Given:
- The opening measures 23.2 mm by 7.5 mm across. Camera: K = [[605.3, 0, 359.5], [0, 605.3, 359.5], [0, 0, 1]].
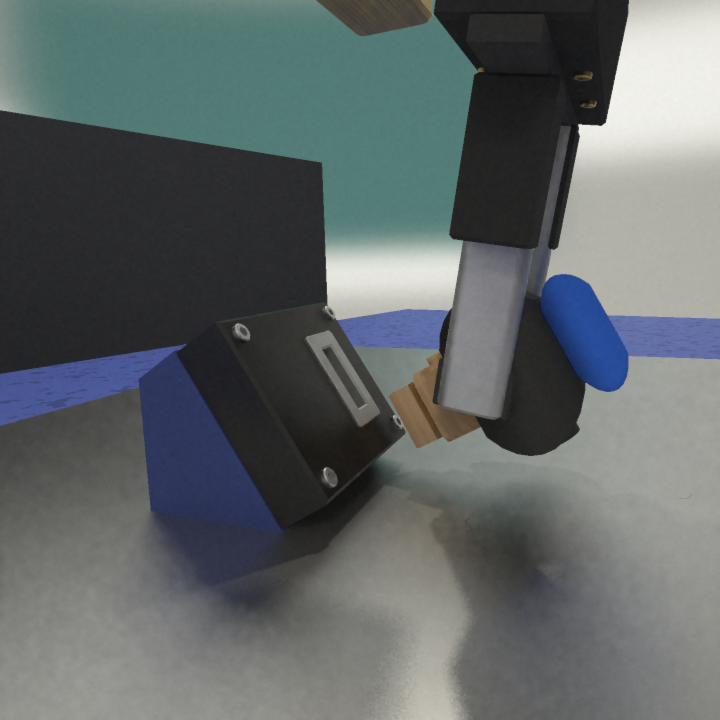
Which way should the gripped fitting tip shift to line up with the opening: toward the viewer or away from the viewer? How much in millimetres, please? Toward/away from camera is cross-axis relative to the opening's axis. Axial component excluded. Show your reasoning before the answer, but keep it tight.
Tip at (404, 420), opening at (345, 376)
Gap along the axis ≈ 3.7 mm
Pushed straight in, it lands at (396, 425)
Its miss has a component of 18.0 px away from the viewer
Scale that way ≈ 1.22 px/mm
Offset = 18.0 / 1.22 = 14.8 mm
Answer: 14.8 mm toward
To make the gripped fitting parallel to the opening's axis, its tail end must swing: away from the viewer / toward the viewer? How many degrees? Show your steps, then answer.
If it were straight, the gripped fitting would be seen about 67° from end-on
It's seen about 69° from end-on
Its tail end leans 69 - 67 = 2° away from the viewer, so its tip points toward the viewer
Answer: 2° toward
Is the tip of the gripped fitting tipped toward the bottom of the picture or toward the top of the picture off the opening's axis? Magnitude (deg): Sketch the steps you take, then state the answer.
Tip at (404, 420)
50 mm back along its center line: (532, 355)
If it were straight, that would be at (527, 348)
The difference has a component of 8.6 px toward the bottom of the picture
At about 3.11 px/mm, that's 8.6 / 3.11 = 2.8 mm
Its tail end leans asin(2.8 / 50) = 3° that way, so its tip points toward the top of the picture
Answer: 3° up
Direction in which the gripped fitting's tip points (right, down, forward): [-0.80, 0.46, 0.38]
